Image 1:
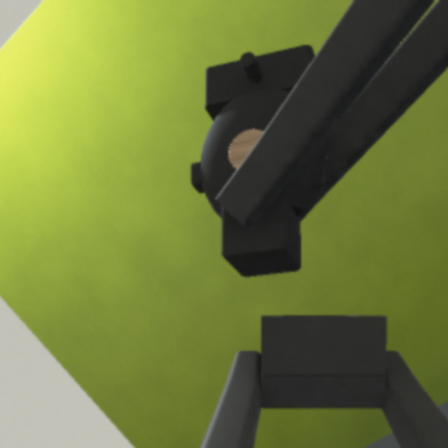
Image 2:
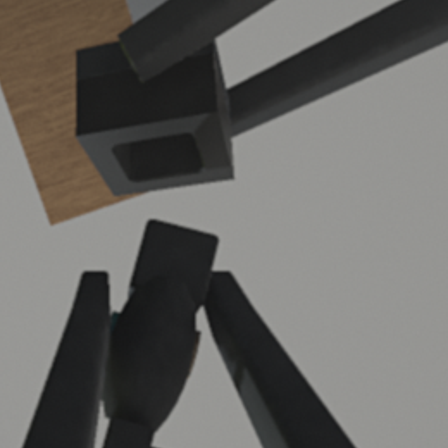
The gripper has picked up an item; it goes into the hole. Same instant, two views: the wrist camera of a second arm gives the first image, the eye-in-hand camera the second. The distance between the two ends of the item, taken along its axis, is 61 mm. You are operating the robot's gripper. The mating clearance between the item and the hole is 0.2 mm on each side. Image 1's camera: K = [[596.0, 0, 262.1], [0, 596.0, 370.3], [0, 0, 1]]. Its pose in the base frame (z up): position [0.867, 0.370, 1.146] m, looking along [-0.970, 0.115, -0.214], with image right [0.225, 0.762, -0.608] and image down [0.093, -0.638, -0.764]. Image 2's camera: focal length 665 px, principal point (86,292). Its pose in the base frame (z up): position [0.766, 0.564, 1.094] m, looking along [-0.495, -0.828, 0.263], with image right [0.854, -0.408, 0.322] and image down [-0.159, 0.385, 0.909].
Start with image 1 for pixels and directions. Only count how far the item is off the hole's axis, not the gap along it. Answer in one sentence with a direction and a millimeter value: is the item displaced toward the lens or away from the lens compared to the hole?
It is displaced 2 mm toward the lens.
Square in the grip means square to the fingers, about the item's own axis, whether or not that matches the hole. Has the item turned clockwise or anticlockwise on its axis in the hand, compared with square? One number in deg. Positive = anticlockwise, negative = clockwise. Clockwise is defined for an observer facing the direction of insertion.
1
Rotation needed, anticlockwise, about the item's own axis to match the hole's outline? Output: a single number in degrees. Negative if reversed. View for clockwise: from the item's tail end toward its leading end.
18
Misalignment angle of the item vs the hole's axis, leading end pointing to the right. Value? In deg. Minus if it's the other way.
1
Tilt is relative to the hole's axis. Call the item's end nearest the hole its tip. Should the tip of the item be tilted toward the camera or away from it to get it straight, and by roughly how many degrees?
Away from the camera, 17°
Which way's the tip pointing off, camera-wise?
Toward the camera.
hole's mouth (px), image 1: (318,315)
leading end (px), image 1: (262,263)
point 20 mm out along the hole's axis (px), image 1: (318,243)
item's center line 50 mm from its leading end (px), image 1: (261,102)
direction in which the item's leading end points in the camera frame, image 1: [0.01, 0.98, -0.19]
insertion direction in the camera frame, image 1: [0.00, 1.00, 0.10]
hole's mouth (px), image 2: (159,159)
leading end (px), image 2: (180,237)
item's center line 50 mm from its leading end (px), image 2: (129,429)
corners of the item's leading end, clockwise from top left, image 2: (149,217), (219,235), (208,255), (145,238)
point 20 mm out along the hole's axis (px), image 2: (162,235)
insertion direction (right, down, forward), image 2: [0.00, -0.95, 0.31]
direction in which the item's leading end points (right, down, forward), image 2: [0.27, -0.94, 0.21]
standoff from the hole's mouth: 14 mm
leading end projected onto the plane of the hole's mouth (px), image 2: (178,187)
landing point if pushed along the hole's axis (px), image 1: (262,315)
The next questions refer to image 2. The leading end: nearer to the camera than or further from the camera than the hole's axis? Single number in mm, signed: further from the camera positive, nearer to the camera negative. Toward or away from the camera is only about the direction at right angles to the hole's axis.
15
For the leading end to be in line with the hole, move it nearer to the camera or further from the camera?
nearer
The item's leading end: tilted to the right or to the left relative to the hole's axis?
right
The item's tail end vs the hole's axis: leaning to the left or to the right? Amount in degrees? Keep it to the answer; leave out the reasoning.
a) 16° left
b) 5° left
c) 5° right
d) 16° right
a
